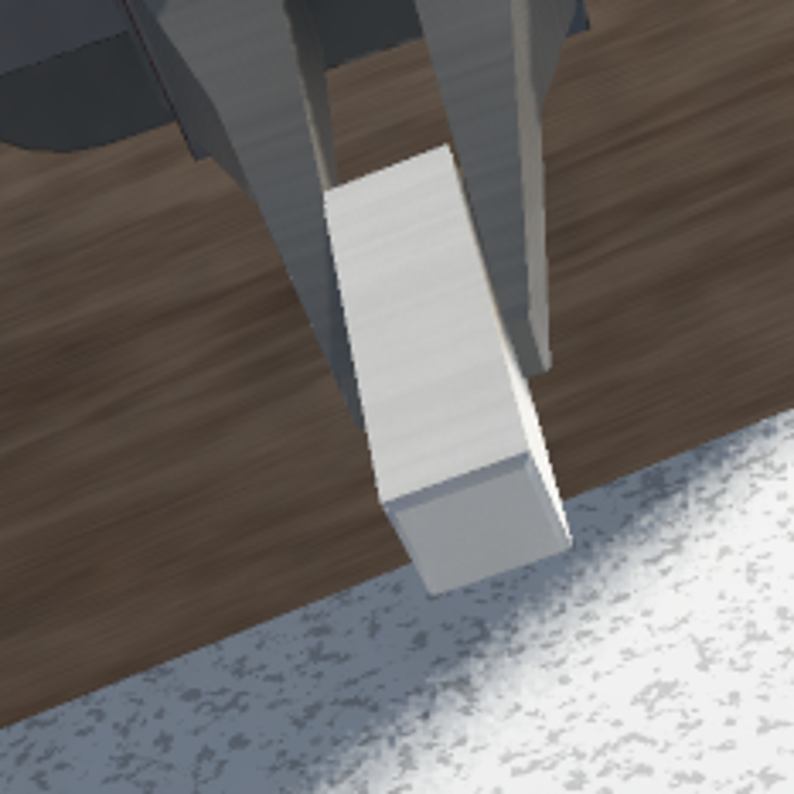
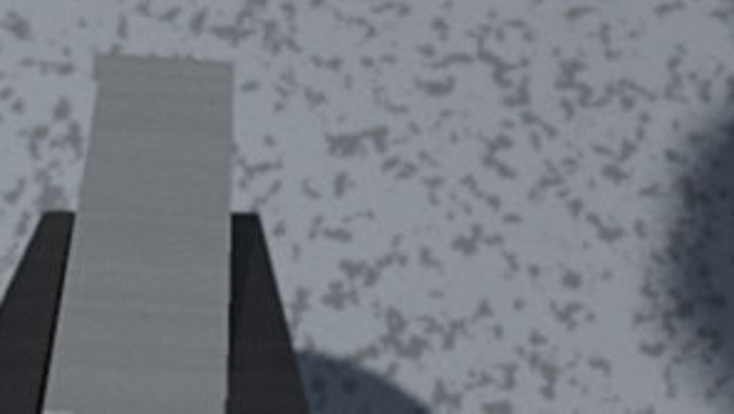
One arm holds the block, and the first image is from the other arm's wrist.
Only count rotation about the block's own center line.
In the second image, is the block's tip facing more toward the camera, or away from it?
away
